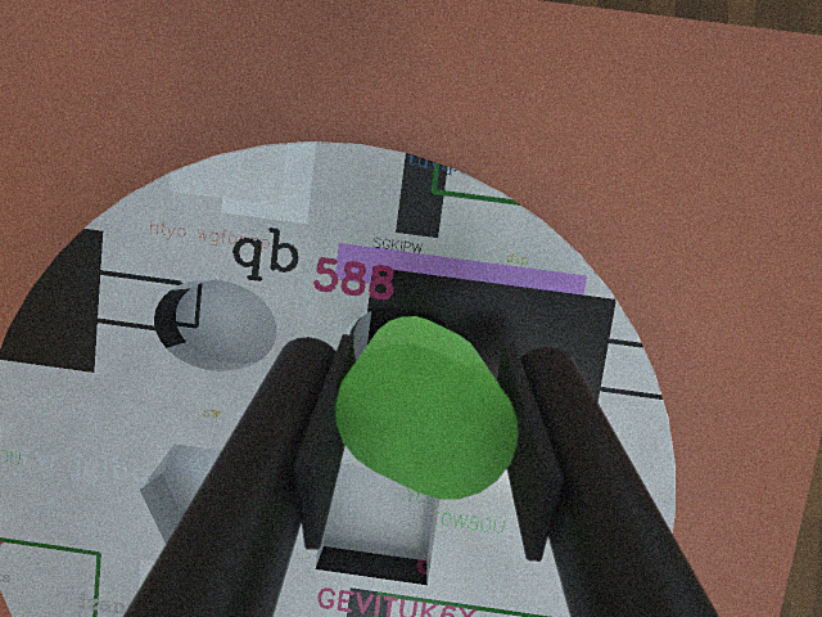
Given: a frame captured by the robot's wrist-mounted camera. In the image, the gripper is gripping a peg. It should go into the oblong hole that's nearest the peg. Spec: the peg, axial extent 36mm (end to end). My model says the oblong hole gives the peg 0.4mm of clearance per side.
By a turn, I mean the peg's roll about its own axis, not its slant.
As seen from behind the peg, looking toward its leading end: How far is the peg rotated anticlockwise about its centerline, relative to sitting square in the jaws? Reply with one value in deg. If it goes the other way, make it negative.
-23.9
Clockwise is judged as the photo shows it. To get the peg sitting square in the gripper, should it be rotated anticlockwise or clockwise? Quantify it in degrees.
Anticlockwise, 23.9 degrees
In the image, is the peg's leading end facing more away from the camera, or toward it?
Away
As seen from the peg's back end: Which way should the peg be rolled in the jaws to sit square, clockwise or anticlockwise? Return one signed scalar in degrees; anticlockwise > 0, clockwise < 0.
23.9
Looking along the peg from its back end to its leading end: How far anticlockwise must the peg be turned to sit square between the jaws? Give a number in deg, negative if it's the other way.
23.9
